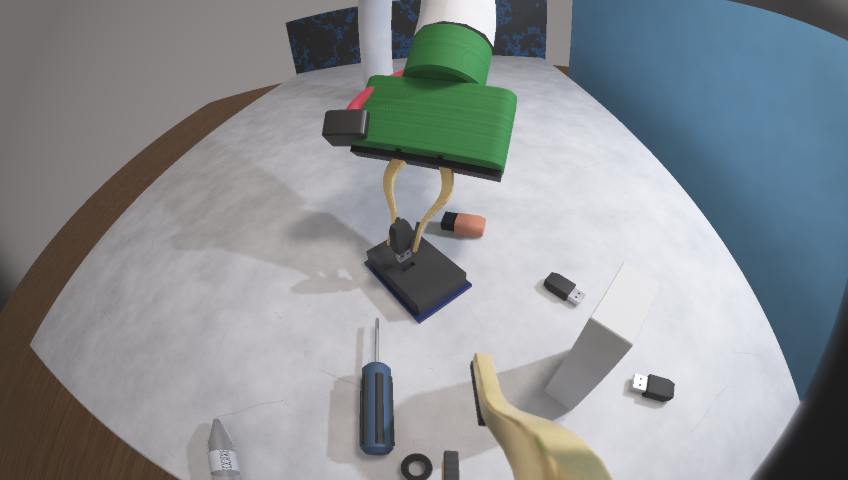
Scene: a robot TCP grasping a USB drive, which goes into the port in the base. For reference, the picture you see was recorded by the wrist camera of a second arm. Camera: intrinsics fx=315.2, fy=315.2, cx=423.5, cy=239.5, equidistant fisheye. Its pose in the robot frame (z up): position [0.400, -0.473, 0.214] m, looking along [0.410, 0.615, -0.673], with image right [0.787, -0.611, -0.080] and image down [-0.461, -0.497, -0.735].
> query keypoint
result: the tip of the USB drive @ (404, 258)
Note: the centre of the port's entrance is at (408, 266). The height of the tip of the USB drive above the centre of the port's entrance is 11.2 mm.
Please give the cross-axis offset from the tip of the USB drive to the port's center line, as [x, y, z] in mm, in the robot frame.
[2.0, -0.4, 0.0]
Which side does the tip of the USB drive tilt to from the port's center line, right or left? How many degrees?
Left, 1°
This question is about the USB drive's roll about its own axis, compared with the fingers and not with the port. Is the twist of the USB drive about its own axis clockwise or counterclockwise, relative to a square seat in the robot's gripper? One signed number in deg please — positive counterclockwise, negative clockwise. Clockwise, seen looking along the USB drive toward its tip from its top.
-31
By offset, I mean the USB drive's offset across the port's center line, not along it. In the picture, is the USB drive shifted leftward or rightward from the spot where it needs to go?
It's shifted leftward.
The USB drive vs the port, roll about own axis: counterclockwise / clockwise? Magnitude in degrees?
Counterclockwise, 2°
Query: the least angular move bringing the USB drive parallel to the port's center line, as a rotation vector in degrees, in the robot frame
[-1, -1, 0]
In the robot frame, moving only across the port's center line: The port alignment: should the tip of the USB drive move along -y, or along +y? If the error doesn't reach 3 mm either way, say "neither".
neither
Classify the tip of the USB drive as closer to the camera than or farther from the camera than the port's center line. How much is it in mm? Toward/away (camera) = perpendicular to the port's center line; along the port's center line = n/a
Closer, 0.6 mm
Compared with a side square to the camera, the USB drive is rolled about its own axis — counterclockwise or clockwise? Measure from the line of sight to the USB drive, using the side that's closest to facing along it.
Counterclockwise
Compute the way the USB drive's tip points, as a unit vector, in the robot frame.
[-0.01, 0.02, -1.00]
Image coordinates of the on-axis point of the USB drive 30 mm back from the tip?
(400, 230)
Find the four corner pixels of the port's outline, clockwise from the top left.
(400, 268), (412, 261), (415, 264), (403, 271)
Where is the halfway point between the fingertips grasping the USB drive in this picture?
(401, 248)
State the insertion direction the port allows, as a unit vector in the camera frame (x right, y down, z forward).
[0.08, 0.74, 0.67]
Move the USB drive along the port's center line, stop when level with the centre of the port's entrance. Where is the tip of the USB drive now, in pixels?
(406, 267)
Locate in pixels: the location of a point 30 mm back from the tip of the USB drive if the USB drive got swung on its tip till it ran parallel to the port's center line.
(399, 230)
